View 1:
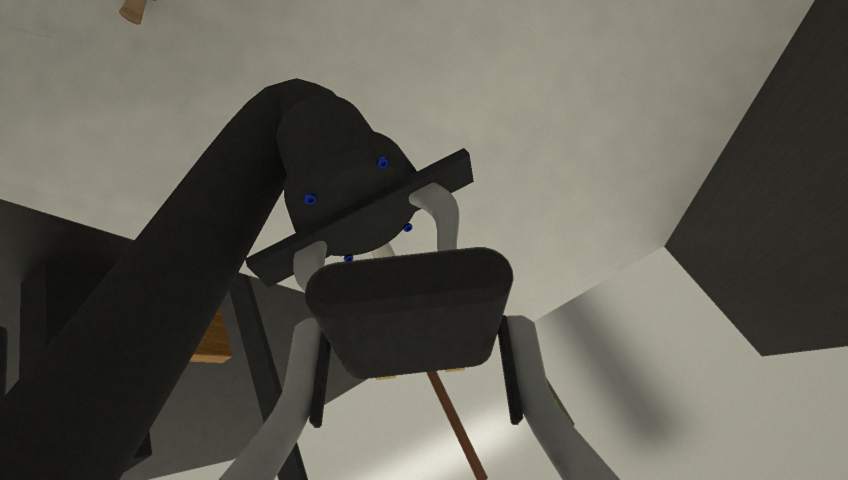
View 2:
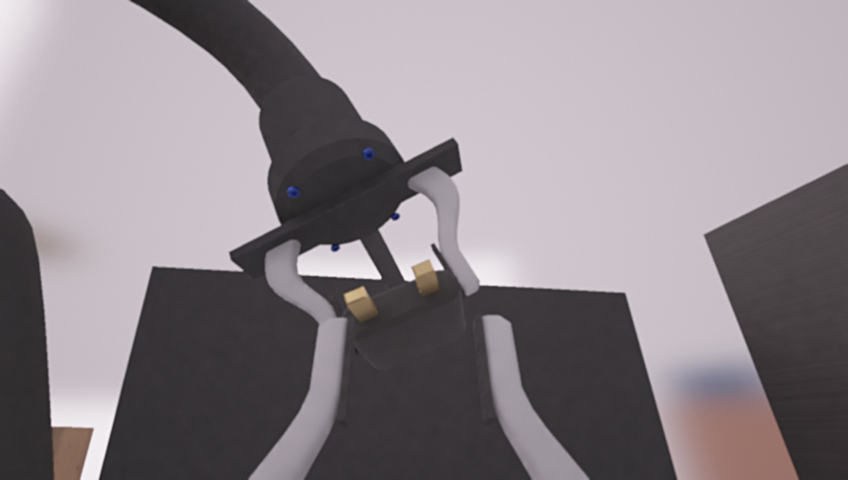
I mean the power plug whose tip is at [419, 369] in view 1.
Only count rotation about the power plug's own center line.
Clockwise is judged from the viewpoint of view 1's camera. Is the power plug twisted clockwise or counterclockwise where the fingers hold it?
Counterclockwise
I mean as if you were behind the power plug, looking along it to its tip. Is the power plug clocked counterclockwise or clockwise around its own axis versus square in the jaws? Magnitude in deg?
5° counterclockwise
